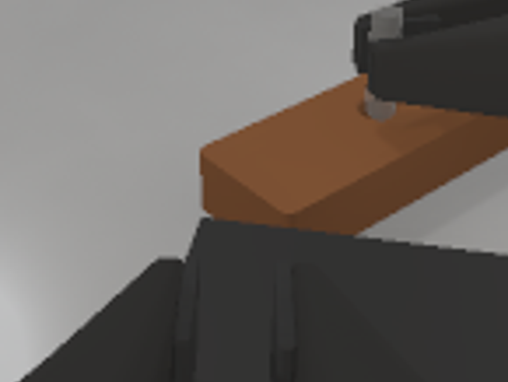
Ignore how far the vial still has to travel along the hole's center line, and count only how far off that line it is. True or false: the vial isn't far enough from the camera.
True
